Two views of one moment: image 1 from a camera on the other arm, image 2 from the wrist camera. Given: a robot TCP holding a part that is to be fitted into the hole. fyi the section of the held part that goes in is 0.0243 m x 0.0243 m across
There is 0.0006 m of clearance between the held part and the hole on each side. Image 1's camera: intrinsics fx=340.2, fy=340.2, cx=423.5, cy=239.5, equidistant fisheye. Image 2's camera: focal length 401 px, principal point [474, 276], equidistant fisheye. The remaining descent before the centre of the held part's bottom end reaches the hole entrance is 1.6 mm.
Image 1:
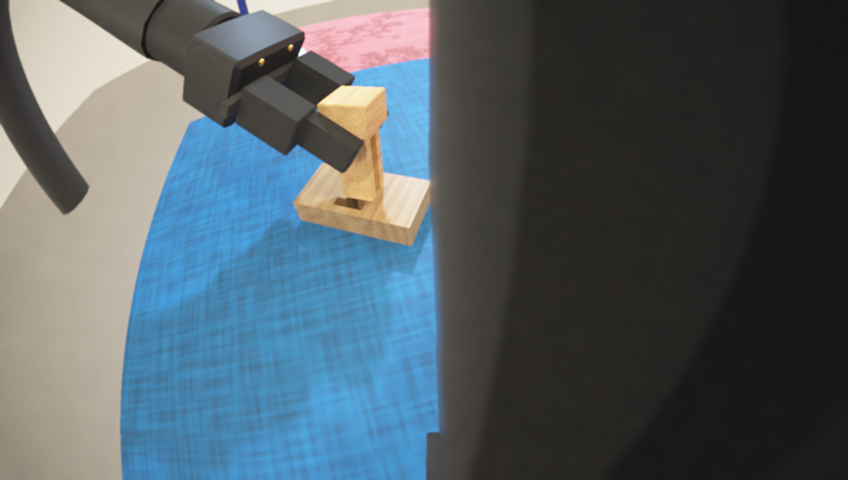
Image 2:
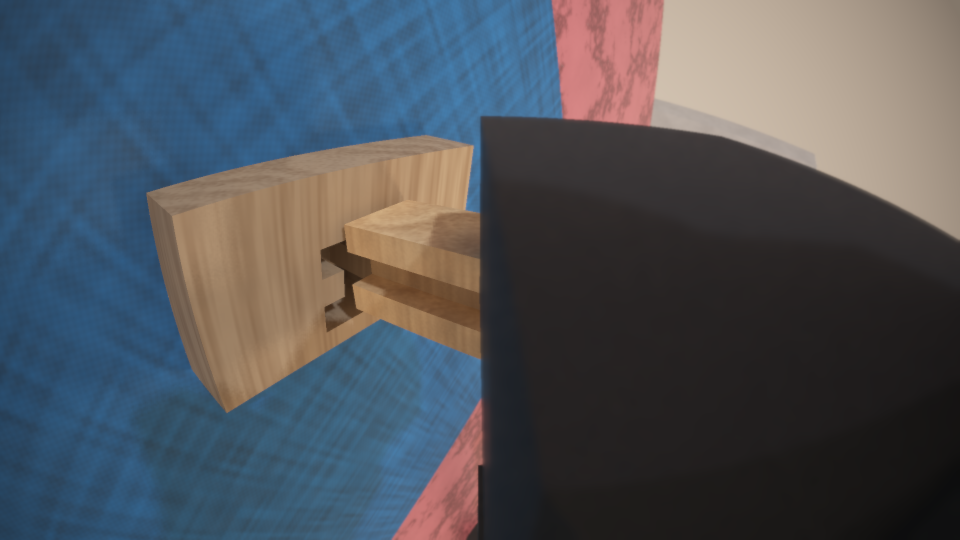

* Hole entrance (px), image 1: [353, 196]
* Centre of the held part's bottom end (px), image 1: [364, 190]
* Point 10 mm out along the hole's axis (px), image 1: [351, 186]
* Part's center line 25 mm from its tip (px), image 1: [360, 163]
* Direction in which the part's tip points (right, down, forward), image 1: [0.01, 0.70, 0.71]
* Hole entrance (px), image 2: [358, 276]
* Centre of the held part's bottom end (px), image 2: [378, 251]
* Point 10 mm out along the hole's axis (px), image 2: [383, 290]
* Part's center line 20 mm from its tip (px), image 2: [435, 267]
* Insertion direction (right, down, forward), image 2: [-0.84, -0.35, 0.42]
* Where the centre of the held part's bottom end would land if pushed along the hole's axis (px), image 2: [375, 249]
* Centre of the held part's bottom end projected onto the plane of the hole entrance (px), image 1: [364, 192]
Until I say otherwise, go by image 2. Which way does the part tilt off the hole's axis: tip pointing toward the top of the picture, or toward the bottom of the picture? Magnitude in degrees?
6 deg down
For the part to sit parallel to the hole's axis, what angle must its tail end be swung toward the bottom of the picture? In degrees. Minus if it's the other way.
6
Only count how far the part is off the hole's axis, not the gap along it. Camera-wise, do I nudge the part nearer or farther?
nearer
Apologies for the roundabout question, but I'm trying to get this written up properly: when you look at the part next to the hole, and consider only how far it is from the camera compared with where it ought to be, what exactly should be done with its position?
Move it closer to the camera
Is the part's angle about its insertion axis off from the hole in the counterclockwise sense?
Yes.
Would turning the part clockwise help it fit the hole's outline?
Yes.
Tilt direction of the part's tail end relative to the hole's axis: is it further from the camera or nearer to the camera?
Nearer
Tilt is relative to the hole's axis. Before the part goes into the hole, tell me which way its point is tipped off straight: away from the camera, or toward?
Away
